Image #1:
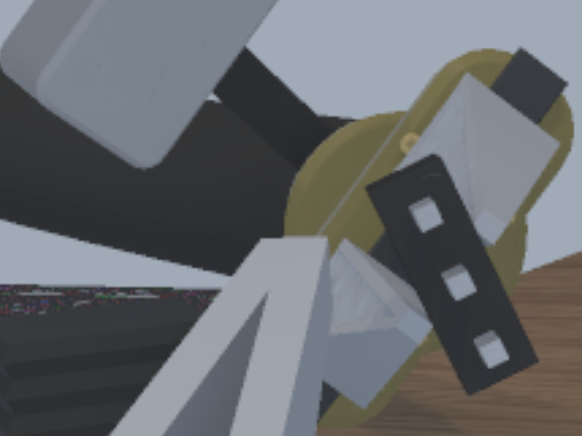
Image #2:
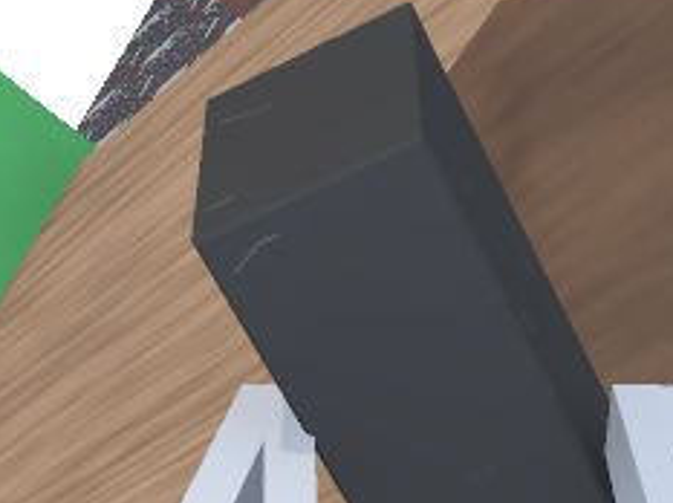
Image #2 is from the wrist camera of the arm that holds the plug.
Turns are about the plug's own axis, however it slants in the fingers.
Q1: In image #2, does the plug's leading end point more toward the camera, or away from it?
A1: Away

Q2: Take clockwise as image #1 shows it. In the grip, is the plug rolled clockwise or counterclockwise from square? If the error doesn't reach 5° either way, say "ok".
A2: Clockwise

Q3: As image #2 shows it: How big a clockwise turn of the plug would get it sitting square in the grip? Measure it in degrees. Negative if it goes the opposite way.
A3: 27.5

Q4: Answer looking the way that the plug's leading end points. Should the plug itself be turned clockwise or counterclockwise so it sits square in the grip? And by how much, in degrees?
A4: 27.5° clockwise

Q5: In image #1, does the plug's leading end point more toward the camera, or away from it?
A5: Toward

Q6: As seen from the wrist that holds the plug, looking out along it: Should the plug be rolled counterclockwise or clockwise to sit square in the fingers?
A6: Clockwise
